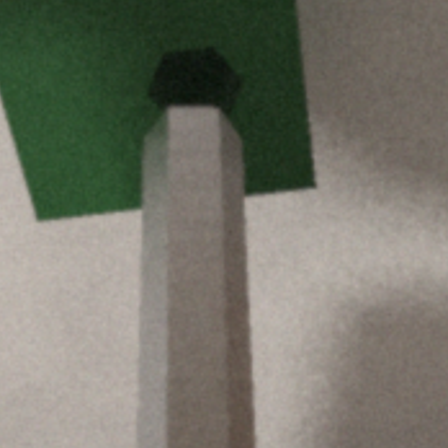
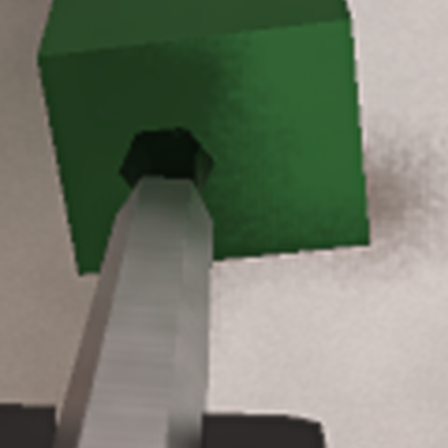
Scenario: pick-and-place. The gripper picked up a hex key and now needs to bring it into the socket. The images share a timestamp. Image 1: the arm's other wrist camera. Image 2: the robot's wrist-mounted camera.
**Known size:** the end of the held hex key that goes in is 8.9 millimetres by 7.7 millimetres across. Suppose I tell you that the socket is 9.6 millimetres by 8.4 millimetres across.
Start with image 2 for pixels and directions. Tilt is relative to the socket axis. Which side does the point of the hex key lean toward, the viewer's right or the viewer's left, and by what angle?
The viewer's right, 1.8°

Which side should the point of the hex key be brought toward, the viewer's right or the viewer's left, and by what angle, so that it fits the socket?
The viewer's left, 1.8°

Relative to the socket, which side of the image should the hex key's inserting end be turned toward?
Left

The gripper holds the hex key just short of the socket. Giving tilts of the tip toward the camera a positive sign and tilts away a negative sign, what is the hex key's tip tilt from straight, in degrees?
-12.9°

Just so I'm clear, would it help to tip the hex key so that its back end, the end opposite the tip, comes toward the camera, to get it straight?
No

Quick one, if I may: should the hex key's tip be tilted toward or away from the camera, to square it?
Toward

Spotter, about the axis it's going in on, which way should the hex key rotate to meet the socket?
Counterclockwise
